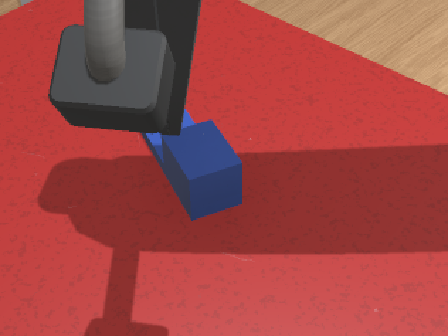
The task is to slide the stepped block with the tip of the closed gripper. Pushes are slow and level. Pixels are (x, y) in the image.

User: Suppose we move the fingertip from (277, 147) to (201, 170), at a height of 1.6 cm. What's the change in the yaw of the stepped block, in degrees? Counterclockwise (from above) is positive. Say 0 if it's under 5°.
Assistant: -22

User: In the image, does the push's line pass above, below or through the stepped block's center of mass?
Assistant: Below it

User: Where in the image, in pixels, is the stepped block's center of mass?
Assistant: (193, 159)

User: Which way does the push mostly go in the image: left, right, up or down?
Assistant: left
